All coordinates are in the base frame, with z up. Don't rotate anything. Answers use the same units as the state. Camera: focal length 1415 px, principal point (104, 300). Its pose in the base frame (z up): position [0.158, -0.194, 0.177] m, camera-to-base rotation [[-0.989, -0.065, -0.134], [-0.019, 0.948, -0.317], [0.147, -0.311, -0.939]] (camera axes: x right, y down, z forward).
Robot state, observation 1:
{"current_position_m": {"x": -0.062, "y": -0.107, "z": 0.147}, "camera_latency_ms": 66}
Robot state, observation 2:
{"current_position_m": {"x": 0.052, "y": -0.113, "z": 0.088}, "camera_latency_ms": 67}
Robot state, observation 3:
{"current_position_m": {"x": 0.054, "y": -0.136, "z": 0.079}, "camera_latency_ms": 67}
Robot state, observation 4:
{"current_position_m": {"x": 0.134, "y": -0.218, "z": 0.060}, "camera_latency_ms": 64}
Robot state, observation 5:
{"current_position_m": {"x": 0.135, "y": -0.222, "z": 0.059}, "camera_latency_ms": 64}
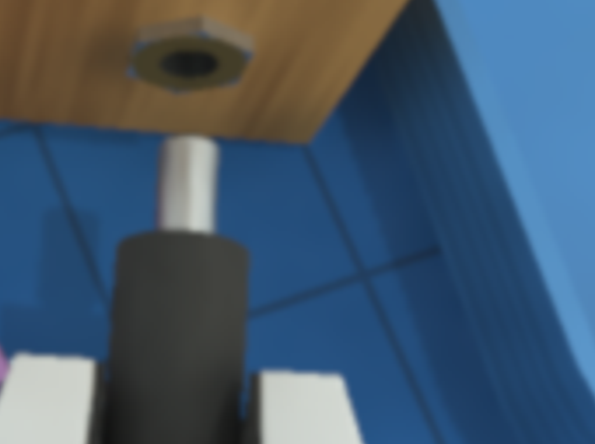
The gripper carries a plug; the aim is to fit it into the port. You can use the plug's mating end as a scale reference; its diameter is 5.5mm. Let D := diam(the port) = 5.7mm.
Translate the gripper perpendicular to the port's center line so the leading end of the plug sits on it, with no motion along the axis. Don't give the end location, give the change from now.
{"x": 0.000, "y": 0.000, "z": 0.000}
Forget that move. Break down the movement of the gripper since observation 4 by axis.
{"x": 0.001, "y": -0.004, "z": -0.001}
